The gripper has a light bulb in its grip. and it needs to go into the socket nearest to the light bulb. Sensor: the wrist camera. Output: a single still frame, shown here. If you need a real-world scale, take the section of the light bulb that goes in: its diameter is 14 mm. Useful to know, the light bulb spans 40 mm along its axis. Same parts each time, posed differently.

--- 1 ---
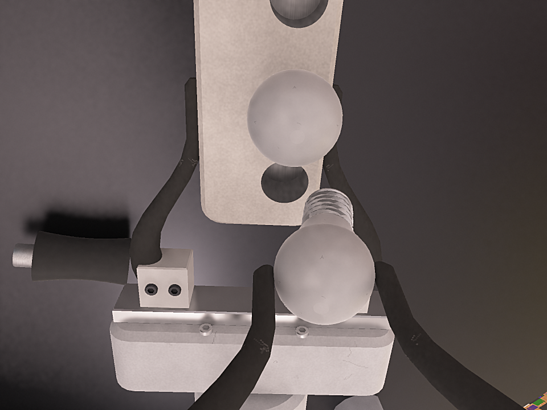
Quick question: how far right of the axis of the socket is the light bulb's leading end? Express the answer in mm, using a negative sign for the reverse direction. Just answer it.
11
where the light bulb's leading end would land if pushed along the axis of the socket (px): (323, 189)
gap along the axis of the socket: 11 mm

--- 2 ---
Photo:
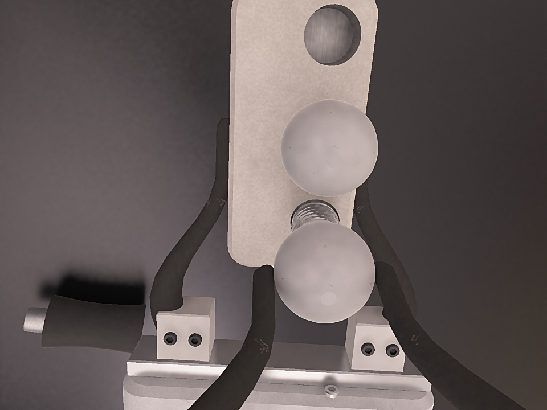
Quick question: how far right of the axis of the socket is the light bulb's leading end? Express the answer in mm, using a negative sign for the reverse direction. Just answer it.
0
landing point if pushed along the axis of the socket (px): (314, 222)
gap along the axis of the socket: 1 mm

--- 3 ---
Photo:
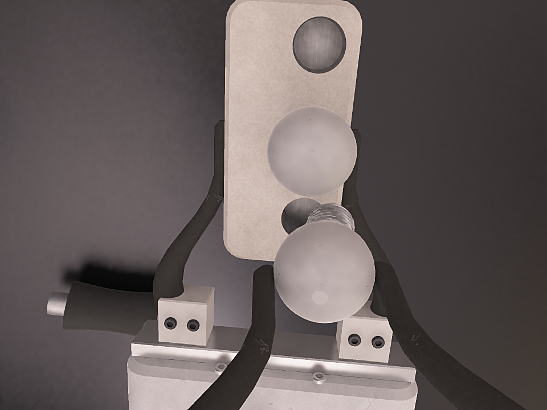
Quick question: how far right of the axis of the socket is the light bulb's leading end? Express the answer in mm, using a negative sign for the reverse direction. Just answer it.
8
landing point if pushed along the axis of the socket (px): (329, 212)
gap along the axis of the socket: 9 mm

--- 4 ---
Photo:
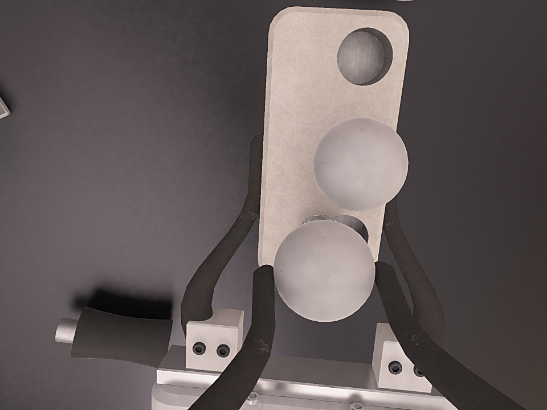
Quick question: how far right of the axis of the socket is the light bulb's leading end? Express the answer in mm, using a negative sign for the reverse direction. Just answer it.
-7
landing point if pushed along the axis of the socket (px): (319, 233)
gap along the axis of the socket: 2 mm

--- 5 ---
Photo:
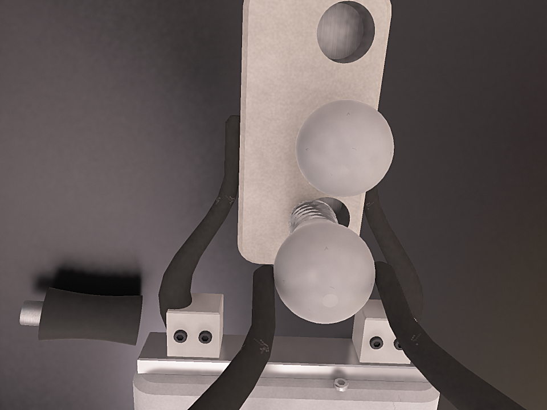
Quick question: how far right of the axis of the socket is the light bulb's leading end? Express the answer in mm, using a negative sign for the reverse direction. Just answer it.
-4
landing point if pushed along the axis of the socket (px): (311, 218)
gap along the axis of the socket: 1 mm

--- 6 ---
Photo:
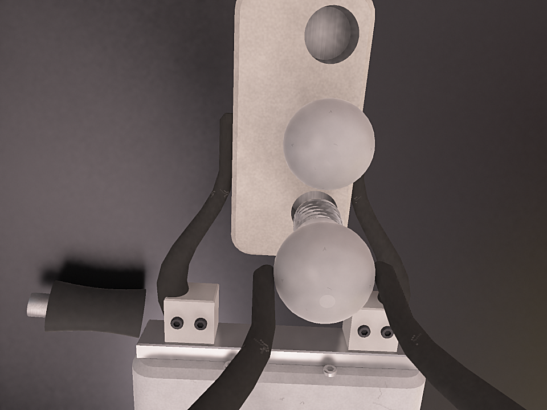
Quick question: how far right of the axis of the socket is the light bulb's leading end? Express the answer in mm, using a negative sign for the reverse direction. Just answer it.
0
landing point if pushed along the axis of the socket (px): (314, 208)
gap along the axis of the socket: 8 mm

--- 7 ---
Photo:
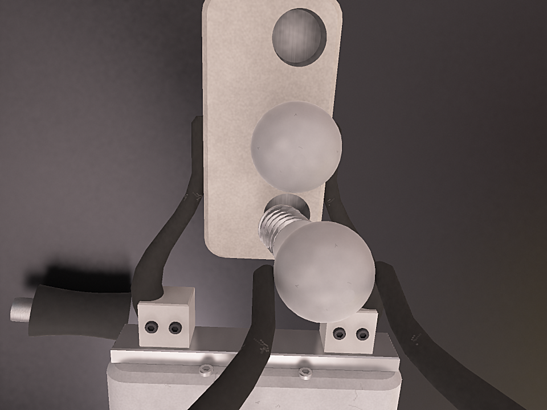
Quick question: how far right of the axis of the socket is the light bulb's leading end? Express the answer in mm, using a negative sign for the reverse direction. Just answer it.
-2
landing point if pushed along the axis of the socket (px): (278, 213)
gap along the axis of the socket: 9 mm

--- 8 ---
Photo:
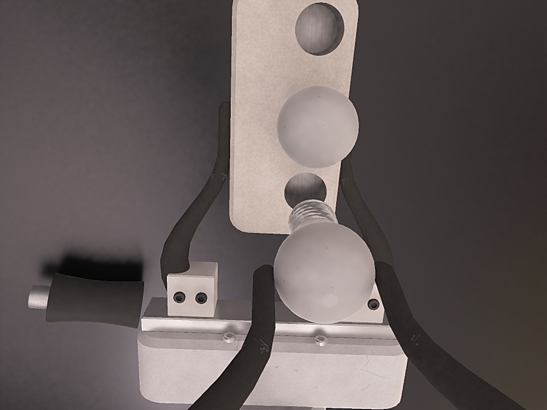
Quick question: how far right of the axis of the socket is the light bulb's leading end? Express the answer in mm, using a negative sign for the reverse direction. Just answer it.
0
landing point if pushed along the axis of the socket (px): (305, 192)
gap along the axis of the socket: 23 mm
